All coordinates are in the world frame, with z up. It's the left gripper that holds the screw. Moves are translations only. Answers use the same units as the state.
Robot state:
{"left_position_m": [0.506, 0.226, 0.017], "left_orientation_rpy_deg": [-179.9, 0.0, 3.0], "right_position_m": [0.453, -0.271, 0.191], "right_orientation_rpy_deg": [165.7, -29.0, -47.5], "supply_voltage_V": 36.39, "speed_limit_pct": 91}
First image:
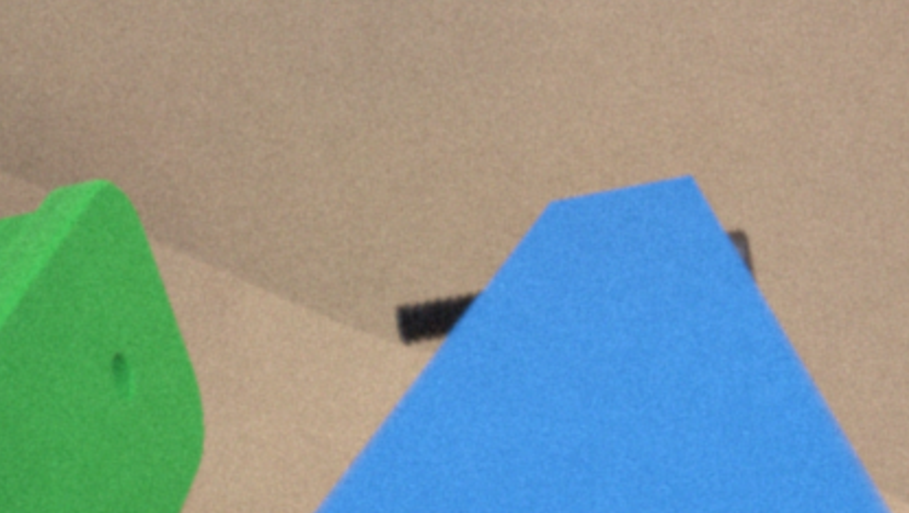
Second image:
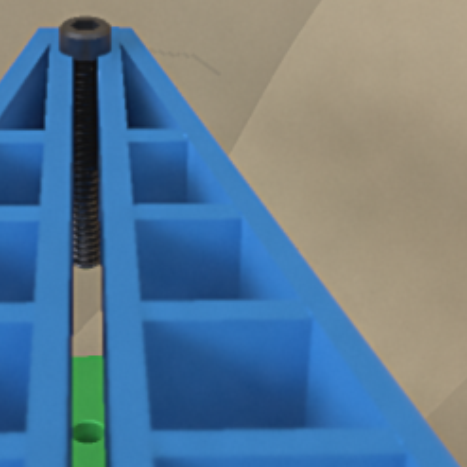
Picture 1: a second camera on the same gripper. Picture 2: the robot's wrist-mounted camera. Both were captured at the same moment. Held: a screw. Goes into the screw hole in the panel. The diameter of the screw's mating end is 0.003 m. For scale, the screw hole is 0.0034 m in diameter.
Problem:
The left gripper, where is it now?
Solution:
[0.506, 0.226, 0.017]
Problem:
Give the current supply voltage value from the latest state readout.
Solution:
36.39 V
